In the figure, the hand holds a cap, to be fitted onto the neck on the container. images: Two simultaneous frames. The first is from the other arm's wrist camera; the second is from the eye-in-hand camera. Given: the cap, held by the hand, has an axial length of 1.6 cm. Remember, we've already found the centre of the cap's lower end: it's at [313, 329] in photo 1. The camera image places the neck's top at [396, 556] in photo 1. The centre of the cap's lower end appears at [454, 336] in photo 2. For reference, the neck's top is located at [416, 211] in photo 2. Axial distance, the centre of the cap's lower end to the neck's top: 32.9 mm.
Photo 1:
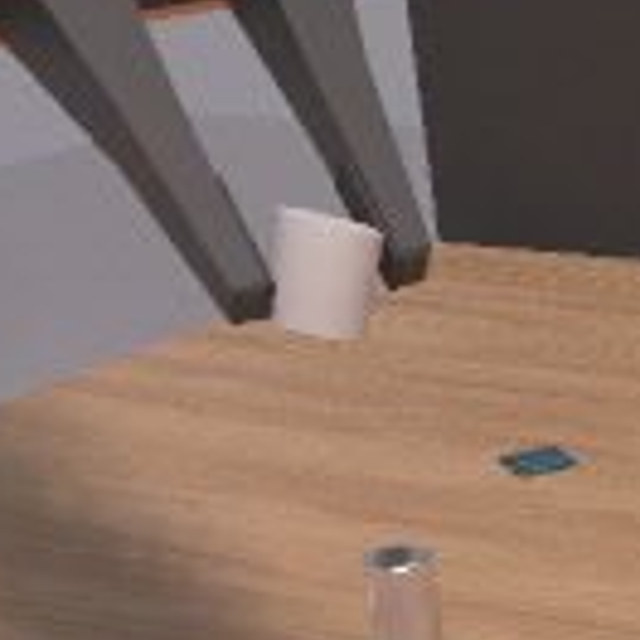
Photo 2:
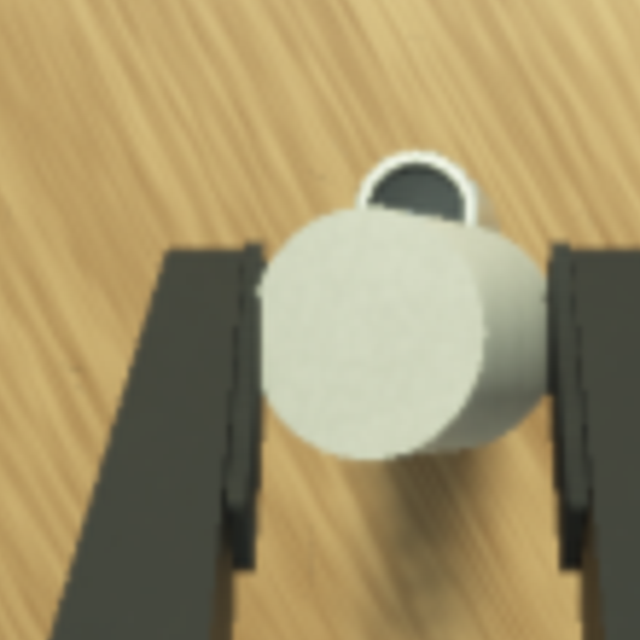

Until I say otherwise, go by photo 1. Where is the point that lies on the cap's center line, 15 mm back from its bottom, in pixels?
[330, 225]
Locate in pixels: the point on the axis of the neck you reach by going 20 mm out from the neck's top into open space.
[376, 428]
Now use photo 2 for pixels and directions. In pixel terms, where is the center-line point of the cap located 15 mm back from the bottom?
[368, 333]
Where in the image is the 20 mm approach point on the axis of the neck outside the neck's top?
[408, 193]
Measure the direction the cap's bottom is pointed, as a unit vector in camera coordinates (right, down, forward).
[0.37, 0.18, 0.91]
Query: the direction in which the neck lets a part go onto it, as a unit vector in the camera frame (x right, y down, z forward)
[0.03, 0.18, 0.98]
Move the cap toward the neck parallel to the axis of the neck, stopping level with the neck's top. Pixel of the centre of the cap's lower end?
[456, 336]
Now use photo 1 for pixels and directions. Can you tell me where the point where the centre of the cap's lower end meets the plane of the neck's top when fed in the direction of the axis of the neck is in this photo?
[348, 541]
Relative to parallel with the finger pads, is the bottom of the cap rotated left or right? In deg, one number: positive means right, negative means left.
-21.7
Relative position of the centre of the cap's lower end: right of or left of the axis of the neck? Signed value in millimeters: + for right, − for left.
-7
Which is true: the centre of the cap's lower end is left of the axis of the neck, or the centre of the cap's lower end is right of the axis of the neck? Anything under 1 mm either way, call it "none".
left
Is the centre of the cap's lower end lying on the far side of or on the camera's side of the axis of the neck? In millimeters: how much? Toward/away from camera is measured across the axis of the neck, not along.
far side, 9 mm
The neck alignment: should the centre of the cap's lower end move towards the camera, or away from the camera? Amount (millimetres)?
towards, 9 mm
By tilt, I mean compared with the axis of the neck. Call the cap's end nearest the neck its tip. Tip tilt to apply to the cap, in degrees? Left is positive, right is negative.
-19.0°
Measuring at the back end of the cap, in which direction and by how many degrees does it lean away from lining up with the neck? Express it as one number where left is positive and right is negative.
-19.0°
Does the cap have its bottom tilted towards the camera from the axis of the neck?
yes
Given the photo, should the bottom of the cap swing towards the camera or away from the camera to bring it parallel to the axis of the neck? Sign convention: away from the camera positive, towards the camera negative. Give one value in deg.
5.8
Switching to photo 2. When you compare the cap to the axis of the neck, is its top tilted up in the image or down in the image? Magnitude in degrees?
up, 0.9 degrees
